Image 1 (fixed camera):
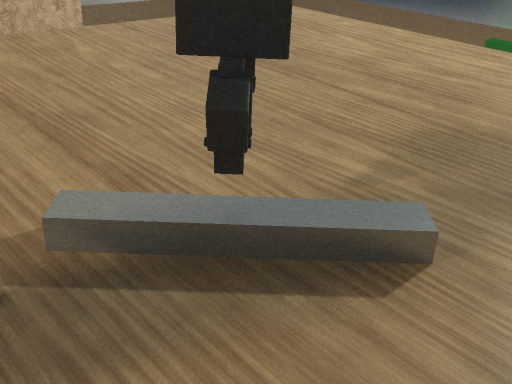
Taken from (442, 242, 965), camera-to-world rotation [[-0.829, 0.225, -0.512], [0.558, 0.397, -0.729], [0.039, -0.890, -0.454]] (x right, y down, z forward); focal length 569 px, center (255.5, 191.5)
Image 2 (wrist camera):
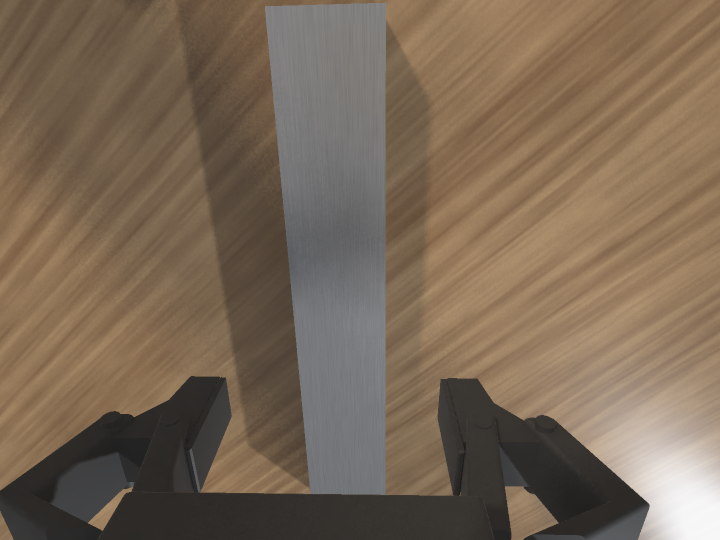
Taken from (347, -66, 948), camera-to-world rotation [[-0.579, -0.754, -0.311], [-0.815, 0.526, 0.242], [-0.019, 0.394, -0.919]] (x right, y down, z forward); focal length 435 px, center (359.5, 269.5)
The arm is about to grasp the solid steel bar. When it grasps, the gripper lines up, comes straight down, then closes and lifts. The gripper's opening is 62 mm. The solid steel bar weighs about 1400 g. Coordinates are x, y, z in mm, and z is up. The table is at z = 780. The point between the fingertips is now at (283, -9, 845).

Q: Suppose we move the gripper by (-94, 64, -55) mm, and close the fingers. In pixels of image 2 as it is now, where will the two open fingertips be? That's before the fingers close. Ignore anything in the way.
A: (290, 503) and (410, 504)

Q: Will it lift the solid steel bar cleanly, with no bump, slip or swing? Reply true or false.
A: false
